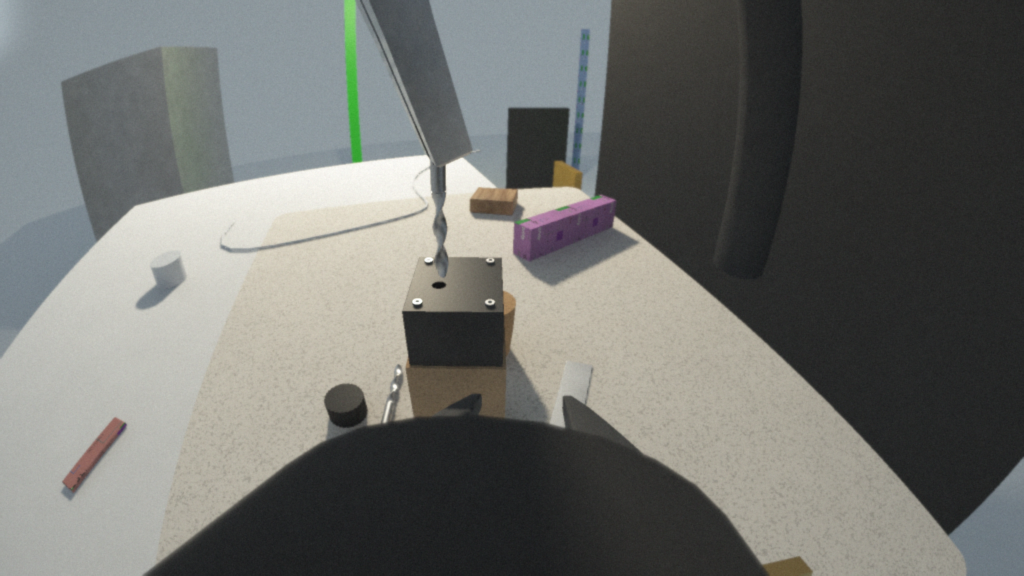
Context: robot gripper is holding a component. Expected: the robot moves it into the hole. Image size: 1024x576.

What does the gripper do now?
Move the component 1.5 mm to the left and 7.3 mm further from the camera. Then push it straight in.
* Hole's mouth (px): (439, 285)
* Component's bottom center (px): (441, 274)
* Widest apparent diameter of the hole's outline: 15 px
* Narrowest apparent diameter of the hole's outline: 8 px
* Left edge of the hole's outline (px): (431, 285)
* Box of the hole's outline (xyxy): [431, 281, 446, 288]
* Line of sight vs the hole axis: 59°
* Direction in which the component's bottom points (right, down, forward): [-0.04, 0.85, 0.53]
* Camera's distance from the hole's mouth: 18.5 cm
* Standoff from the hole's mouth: 9.3 mm
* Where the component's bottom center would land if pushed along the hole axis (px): (443, 293)
